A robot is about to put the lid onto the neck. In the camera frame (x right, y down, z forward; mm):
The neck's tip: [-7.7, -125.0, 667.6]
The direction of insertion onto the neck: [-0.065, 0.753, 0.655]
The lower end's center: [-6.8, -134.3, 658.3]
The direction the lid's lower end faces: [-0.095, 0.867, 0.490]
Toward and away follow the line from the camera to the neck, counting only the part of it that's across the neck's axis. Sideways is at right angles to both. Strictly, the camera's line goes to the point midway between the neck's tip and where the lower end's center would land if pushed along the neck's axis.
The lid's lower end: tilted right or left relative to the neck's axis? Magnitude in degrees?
Left, 2°
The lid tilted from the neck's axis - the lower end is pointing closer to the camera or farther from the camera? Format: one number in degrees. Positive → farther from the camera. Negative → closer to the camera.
-12
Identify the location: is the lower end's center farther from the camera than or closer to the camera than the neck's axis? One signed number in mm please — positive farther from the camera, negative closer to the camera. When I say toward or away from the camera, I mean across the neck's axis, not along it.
-1
